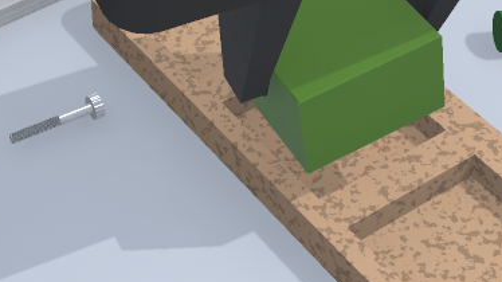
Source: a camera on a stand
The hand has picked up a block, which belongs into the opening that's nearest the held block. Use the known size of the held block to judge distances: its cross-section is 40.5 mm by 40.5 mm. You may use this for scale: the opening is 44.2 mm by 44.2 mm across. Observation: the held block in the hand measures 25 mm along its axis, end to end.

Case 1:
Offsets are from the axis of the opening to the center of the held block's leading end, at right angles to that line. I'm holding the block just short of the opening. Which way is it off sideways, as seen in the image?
Right.

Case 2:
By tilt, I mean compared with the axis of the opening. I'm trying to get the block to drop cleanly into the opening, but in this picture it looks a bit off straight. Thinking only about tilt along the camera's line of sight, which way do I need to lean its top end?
Away from the camera

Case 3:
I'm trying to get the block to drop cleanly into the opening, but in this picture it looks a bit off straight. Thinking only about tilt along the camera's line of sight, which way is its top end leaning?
Toward the camera

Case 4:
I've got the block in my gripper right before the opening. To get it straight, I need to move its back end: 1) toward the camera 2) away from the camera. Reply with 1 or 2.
2

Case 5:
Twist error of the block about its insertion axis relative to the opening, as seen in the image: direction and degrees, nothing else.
clockwise 8°

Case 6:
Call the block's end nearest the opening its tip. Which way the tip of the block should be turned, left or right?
It should be turned to the left.

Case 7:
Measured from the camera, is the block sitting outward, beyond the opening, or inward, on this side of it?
Inward
